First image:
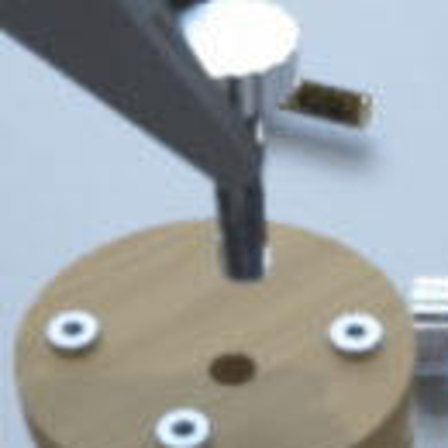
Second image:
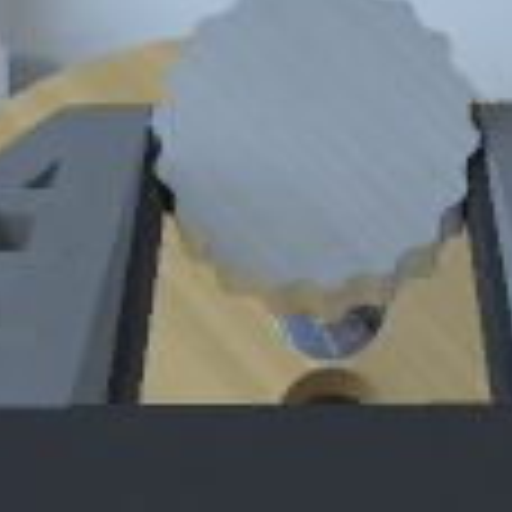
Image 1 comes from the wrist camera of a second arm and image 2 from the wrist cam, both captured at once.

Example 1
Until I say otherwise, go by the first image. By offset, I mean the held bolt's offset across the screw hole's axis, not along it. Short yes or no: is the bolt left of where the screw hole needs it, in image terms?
No
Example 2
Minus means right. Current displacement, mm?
-2.5 mm
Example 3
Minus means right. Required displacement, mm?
2.5 mm
